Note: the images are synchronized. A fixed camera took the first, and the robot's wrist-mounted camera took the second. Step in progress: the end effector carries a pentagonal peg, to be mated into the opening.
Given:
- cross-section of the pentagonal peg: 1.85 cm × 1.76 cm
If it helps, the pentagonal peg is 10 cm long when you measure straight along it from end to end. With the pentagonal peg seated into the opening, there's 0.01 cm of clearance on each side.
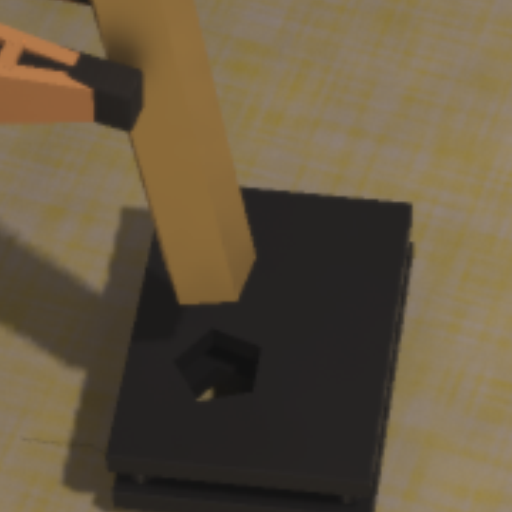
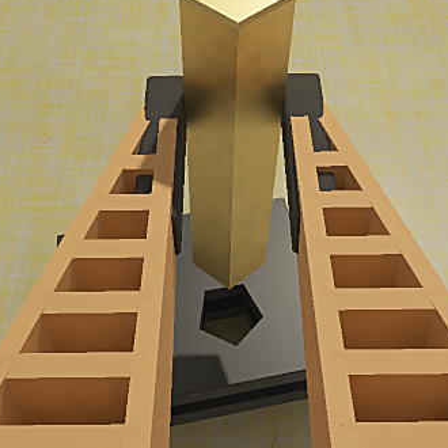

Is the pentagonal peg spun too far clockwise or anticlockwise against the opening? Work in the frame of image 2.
clockwise

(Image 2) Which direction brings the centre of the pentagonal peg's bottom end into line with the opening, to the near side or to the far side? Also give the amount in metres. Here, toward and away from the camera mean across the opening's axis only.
0.0001 m to the near side

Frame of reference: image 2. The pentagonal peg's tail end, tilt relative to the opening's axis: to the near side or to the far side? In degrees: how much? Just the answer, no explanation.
6 deg to the near side

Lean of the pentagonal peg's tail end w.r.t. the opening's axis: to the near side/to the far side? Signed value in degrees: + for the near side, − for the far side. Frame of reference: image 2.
+6

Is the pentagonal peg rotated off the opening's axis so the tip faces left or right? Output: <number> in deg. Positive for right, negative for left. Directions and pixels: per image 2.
-1
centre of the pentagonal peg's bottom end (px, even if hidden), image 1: (210, 273)
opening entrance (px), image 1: (219, 365)
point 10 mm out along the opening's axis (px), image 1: (216, 337)
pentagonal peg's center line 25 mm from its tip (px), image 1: (189, 194)
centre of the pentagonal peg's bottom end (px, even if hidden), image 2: (228, 253)
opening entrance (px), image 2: (229, 312)
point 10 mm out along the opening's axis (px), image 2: (229, 295)
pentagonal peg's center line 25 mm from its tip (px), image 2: (230, 206)
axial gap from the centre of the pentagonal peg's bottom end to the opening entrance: 0.0321 m
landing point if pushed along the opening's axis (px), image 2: (229, 312)
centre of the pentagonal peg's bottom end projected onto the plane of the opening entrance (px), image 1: (220, 365)
